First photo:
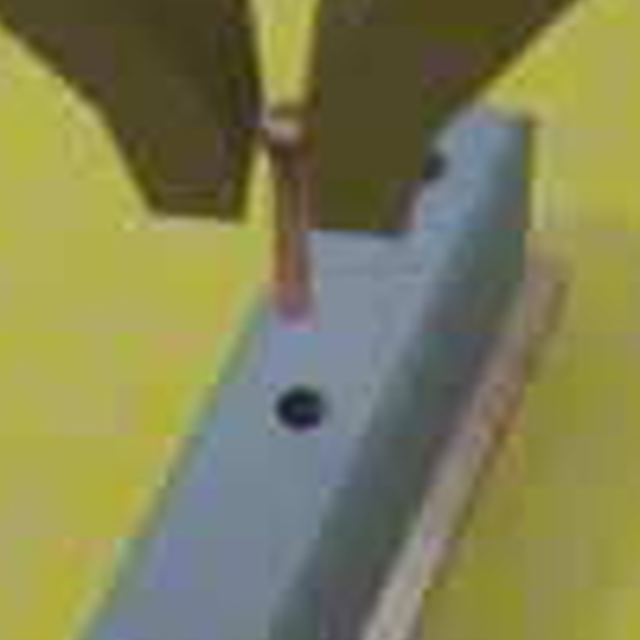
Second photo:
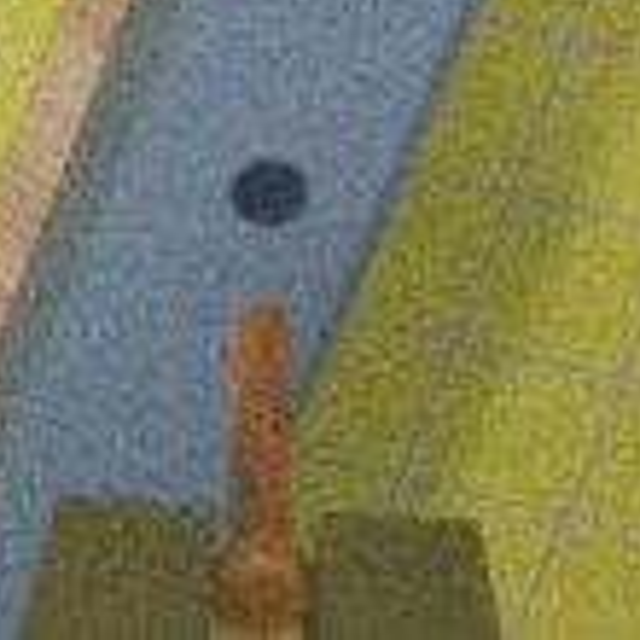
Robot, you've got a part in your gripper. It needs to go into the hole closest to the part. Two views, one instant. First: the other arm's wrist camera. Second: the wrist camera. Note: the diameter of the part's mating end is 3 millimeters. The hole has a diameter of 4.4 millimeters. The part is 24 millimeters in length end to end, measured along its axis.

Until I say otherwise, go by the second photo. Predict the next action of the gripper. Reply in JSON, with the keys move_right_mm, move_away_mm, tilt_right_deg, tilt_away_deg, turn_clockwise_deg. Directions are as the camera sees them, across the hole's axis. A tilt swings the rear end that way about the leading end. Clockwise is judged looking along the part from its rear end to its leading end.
{"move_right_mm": 0.3, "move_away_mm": 0.3, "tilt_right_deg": 0, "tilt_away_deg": 0, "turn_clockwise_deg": 0}
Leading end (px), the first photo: [293, 307]
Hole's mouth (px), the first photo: [301, 408]
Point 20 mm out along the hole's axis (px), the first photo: [295, 264]
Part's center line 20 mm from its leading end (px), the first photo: [288, 150]
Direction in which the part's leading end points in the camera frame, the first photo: [0.01, 0.63, 0.78]
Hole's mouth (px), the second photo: [269, 193]
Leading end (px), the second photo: [261, 322]
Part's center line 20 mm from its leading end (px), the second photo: [261, 552]
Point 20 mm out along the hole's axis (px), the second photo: [267, 391]
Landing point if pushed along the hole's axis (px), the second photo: [263, 189]
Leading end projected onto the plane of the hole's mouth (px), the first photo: [297, 405]
